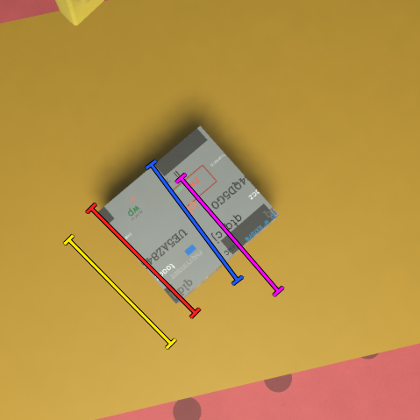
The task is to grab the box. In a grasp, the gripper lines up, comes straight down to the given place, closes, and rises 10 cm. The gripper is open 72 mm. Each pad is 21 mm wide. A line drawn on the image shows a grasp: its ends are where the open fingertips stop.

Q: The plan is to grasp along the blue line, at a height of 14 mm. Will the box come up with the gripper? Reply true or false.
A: true
